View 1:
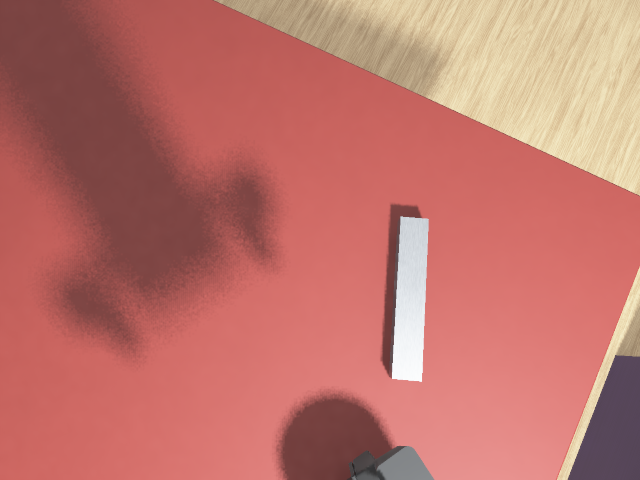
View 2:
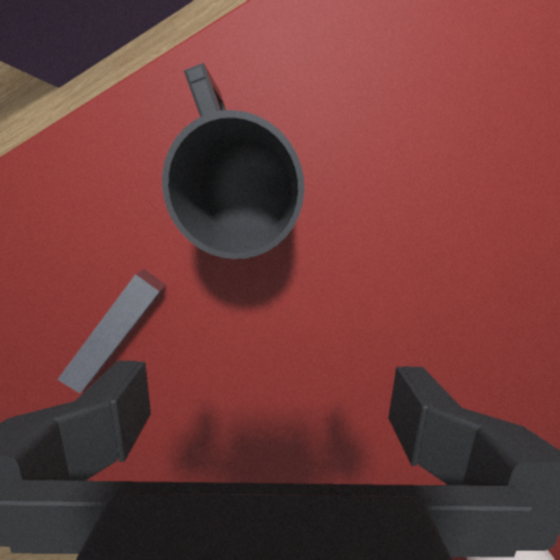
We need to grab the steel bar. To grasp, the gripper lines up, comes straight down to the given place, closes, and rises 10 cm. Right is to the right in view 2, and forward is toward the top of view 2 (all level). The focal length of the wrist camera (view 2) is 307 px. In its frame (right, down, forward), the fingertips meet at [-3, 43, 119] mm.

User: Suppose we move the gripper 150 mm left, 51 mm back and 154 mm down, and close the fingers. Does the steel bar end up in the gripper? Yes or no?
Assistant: Yes
